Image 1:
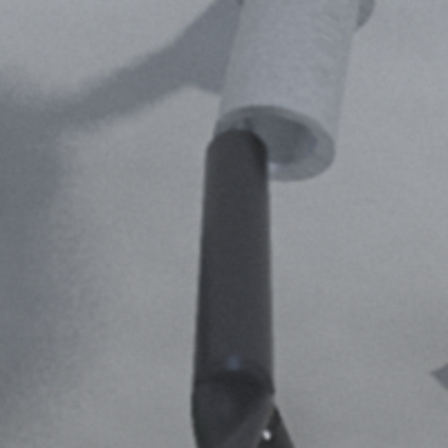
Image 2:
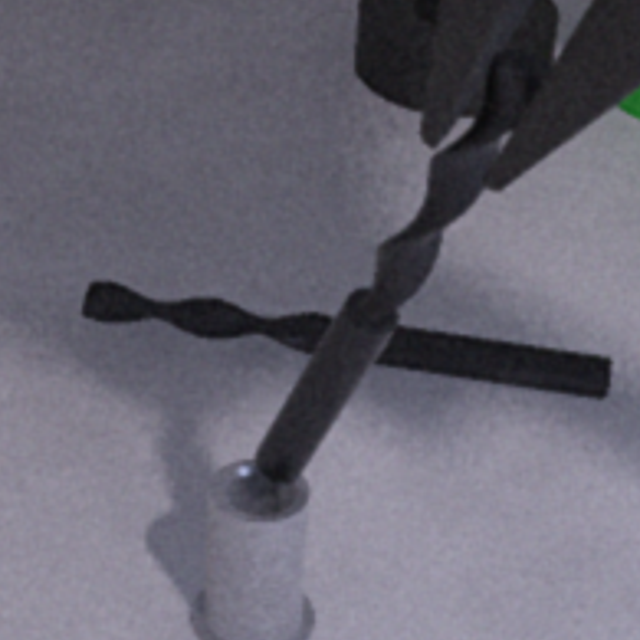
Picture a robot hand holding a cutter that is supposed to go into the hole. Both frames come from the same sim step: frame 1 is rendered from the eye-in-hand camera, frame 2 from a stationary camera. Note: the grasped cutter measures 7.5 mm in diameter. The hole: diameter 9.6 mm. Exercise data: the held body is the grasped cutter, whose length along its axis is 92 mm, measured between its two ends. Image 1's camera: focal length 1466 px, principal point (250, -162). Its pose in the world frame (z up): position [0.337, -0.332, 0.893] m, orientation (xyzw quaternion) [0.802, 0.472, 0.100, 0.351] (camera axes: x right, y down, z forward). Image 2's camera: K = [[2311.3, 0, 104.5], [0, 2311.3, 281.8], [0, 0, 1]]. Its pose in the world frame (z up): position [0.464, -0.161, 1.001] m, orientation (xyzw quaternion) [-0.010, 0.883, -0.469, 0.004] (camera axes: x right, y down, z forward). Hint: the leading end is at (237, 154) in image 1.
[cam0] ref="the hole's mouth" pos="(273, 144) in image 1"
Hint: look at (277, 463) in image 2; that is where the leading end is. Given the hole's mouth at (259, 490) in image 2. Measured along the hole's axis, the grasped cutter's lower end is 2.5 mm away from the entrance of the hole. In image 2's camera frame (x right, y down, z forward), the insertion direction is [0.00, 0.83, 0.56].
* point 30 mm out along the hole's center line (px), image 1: (227, 383)
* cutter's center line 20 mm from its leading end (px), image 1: (235, 255)
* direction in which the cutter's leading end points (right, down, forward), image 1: [0.00, -0.32, 0.95]
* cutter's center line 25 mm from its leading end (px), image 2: (333, 373)
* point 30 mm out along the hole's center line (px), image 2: (268, 319)
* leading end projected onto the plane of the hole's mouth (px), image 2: (277, 477)
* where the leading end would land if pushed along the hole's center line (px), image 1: (241, 136)

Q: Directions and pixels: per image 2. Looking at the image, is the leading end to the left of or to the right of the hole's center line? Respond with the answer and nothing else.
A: right

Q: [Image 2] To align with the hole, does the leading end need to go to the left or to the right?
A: left

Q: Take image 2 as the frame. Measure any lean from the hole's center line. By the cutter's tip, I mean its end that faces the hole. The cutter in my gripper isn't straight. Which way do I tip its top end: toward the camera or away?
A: Away from the camera.

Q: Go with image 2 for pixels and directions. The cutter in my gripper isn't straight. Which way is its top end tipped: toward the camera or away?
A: Toward the camera.

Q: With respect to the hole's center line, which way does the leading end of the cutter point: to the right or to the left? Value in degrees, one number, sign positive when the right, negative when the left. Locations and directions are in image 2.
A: -16

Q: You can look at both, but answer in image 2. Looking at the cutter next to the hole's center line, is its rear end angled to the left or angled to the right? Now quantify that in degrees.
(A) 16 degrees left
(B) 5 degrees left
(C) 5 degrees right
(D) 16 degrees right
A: D

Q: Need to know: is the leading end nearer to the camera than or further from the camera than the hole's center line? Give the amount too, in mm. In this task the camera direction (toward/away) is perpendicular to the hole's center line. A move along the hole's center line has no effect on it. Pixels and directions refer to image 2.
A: 3 mm further

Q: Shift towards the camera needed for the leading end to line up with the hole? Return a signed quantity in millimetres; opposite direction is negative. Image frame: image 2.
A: +3

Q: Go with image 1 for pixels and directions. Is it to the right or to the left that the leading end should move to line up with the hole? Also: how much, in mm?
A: 4 mm right
